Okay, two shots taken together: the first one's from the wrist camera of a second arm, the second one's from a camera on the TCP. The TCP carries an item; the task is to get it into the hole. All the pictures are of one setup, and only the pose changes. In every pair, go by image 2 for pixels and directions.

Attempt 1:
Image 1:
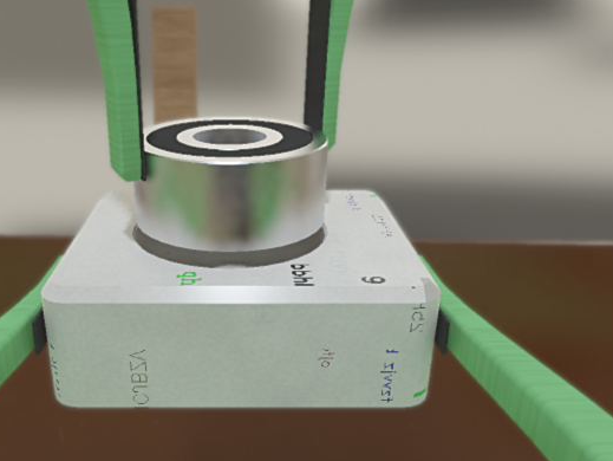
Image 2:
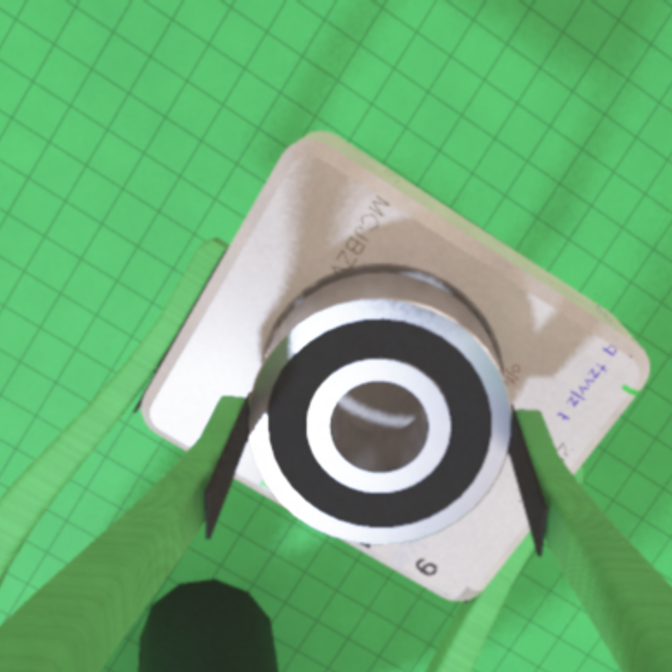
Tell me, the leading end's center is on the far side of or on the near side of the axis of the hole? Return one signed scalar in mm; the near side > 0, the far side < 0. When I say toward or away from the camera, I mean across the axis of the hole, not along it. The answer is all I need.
0.0
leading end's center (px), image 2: (381, 390)

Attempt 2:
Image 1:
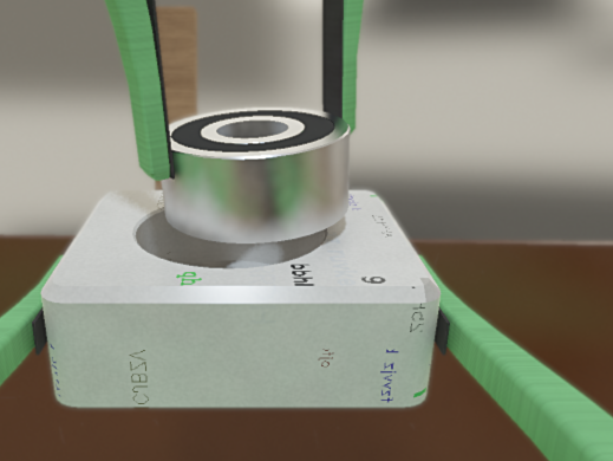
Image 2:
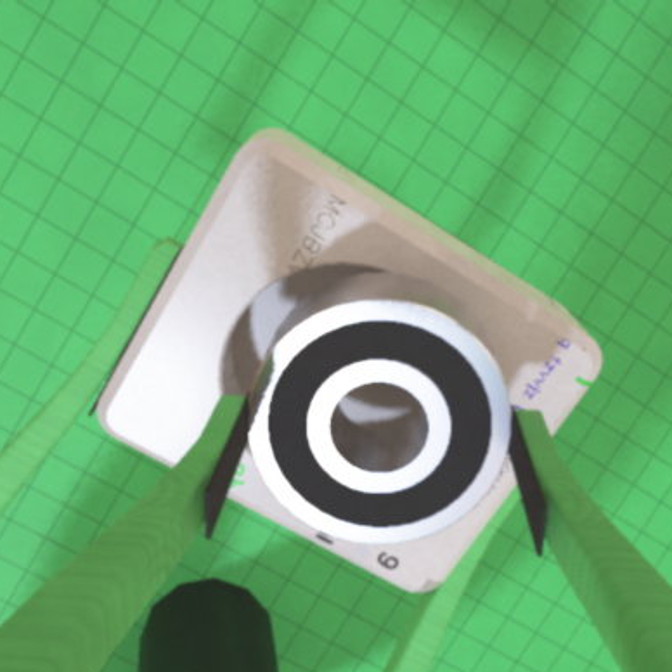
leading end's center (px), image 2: (380, 389)

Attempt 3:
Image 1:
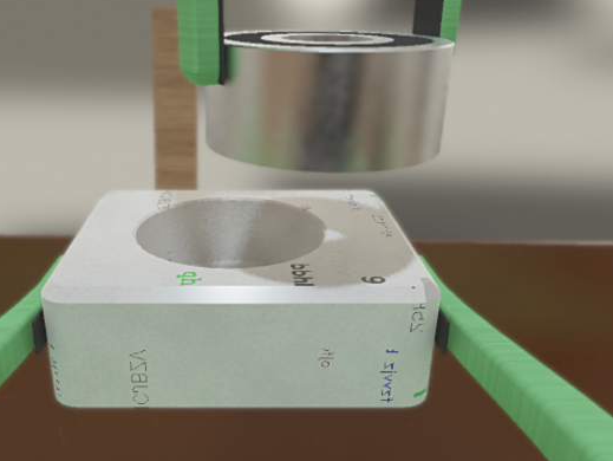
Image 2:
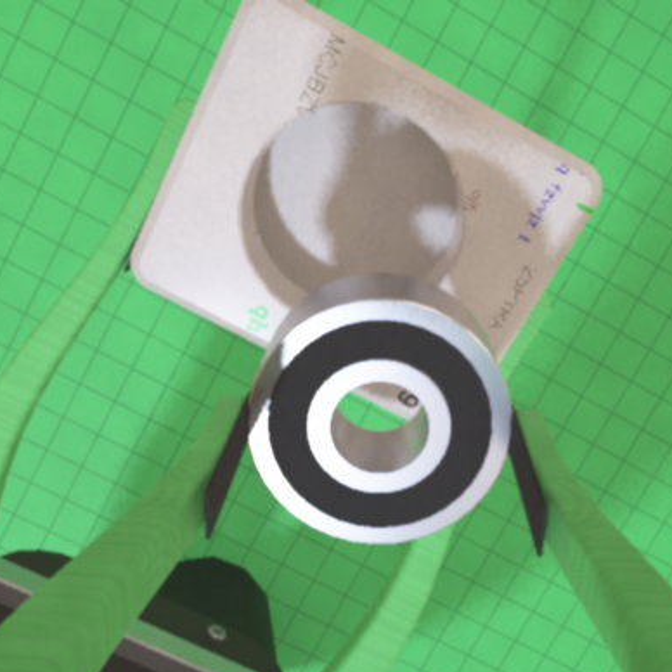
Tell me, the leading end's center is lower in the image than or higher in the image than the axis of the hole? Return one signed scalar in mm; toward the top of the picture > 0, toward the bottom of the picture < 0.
-24.6
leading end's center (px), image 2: (379, 389)

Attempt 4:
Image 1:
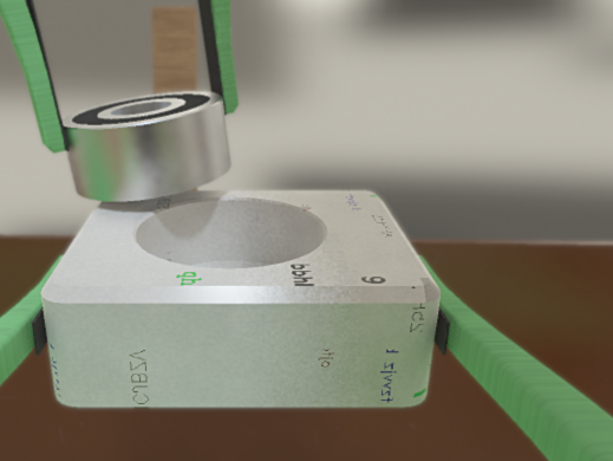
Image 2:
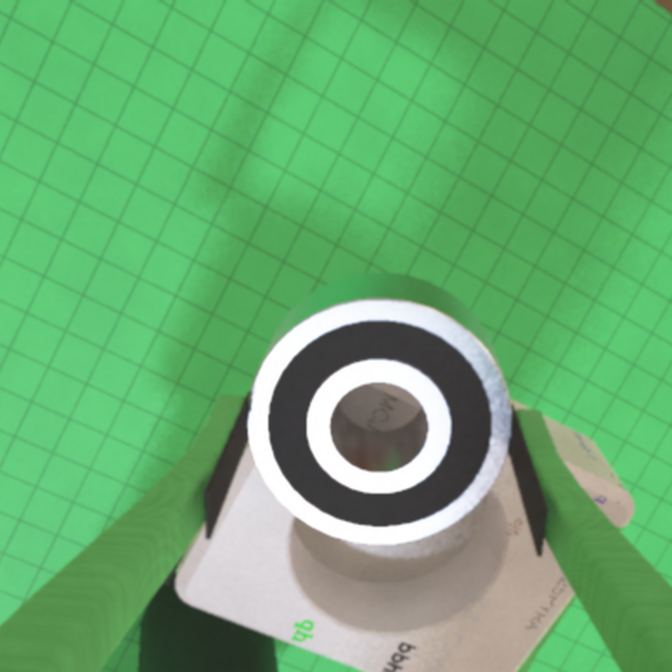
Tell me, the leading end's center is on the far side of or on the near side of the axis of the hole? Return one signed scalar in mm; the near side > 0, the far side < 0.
34.7
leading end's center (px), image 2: (380, 389)

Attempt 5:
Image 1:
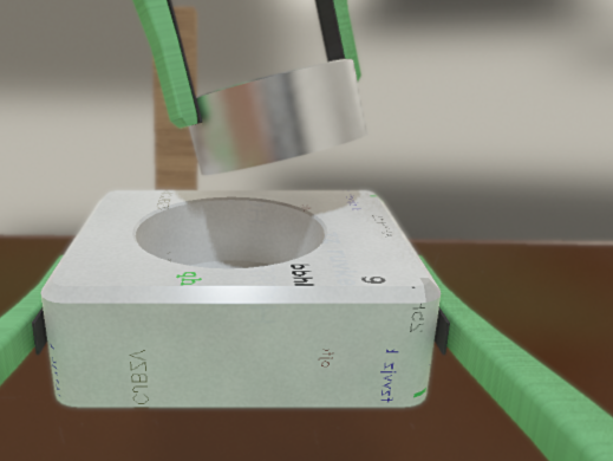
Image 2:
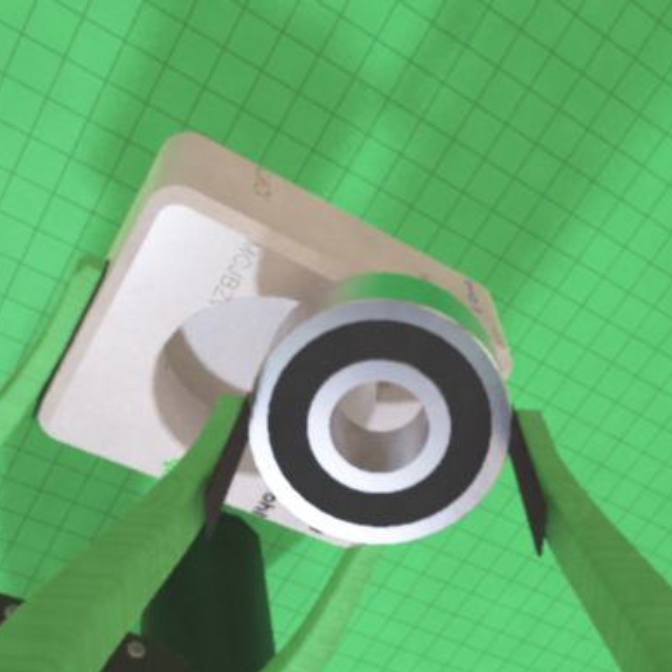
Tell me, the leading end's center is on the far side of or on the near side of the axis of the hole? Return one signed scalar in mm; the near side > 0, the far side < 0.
8.8
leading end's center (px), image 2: (380, 389)

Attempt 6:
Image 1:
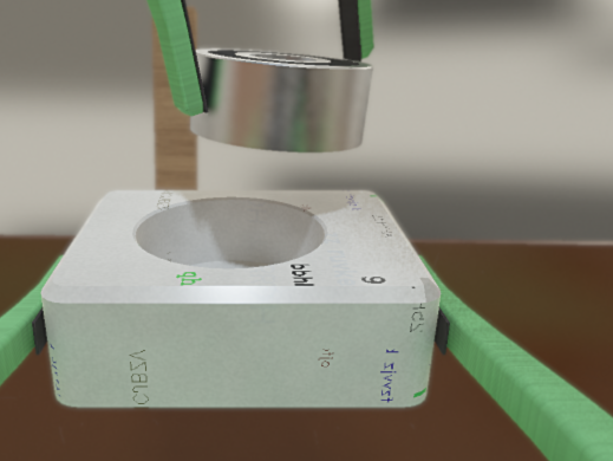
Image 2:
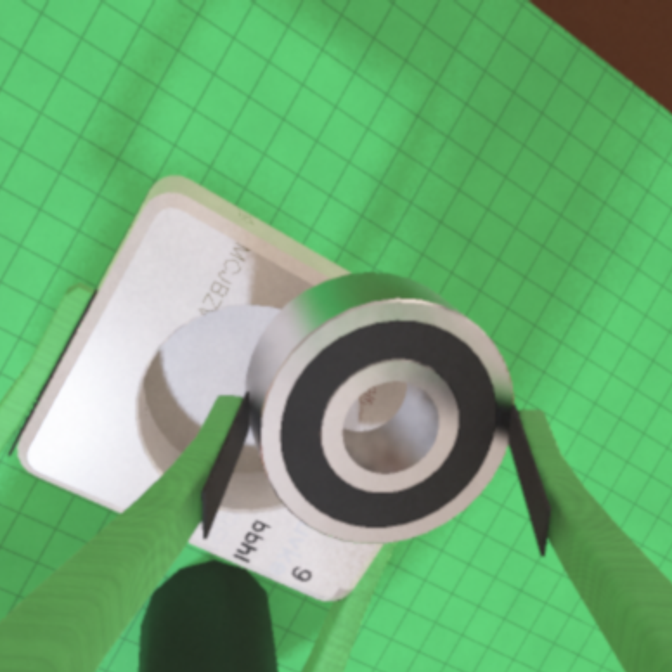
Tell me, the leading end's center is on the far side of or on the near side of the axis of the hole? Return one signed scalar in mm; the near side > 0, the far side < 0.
5.2
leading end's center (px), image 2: (363, 389)
